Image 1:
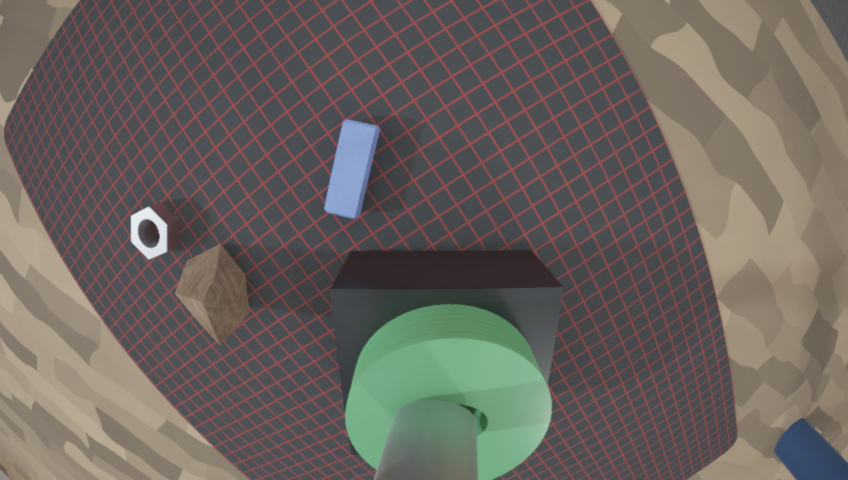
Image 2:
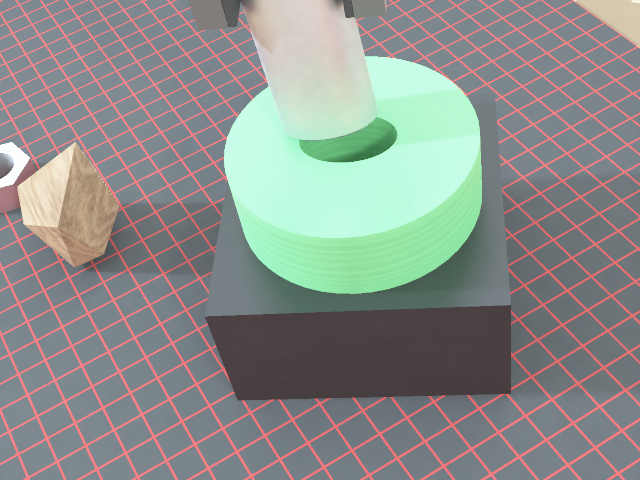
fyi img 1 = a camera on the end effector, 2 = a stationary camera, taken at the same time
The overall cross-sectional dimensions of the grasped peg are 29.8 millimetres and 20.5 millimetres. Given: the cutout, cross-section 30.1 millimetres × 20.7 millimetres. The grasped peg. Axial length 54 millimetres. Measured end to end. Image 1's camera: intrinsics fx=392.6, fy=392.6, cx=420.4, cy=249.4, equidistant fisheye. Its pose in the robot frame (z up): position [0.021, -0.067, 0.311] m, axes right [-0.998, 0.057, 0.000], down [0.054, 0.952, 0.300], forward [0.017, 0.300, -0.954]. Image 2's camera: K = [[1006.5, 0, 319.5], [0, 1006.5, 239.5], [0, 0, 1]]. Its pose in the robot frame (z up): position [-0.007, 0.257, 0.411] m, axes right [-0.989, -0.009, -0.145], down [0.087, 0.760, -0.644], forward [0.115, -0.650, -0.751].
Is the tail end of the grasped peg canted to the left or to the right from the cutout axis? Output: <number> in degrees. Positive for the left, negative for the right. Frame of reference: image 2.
5
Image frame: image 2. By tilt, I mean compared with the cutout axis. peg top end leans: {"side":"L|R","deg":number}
{"side":"L","deg":5}
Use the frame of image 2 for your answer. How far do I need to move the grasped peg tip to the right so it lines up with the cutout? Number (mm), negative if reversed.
4.1
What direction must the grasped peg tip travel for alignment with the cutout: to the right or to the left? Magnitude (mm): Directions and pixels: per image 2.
4.1 mm right
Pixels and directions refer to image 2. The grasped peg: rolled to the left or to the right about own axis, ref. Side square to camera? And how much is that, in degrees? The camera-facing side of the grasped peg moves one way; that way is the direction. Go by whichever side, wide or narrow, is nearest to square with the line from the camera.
14 deg left
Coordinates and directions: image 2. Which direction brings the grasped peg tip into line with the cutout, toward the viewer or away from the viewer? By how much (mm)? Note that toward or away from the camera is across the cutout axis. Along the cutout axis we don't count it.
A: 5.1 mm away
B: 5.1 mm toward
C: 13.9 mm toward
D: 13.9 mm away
B
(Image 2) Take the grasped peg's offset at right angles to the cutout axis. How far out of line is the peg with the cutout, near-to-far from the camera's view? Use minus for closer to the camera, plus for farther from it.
+5.1 mm
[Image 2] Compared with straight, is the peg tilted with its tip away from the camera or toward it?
It's tilted with its tip toward the camera.
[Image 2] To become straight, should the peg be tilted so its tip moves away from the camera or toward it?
It should be tilted so its tip moves away from the camera.
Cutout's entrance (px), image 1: (447, 424)
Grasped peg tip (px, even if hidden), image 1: (434, 421)
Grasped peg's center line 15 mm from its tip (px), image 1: (431, 447)
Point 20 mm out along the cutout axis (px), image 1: (451, 464)
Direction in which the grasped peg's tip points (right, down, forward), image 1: [0.11, -0.16, 0.98]
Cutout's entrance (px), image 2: (347, 138)
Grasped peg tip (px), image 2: (331, 122)
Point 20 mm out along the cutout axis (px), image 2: (339, 87)
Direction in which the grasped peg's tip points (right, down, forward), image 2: [0.24, 0.73, 0.64]
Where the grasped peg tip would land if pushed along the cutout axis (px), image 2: (332, 129)
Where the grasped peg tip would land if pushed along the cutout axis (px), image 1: (434, 416)
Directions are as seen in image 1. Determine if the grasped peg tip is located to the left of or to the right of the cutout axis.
Left
